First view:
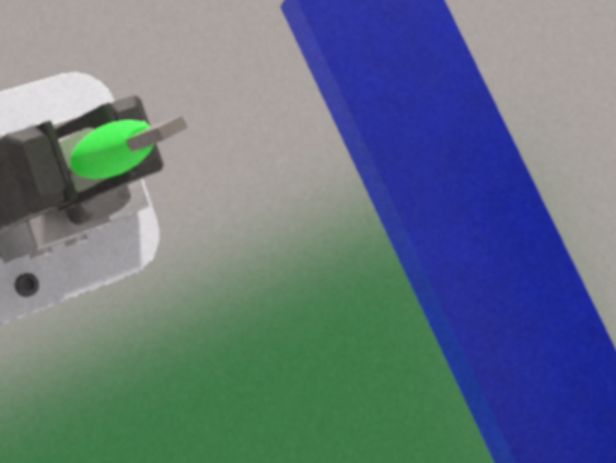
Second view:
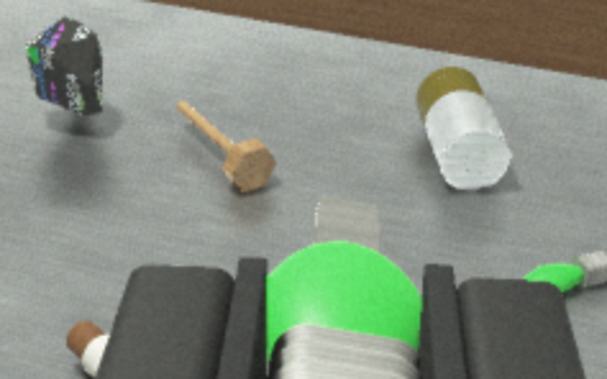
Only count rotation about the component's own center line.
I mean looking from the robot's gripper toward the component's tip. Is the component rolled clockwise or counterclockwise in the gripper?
Clockwise
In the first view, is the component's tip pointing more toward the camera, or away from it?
Toward
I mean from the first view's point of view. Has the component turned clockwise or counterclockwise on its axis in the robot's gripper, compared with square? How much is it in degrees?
Counterclockwise, 8°
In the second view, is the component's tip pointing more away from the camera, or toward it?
Away
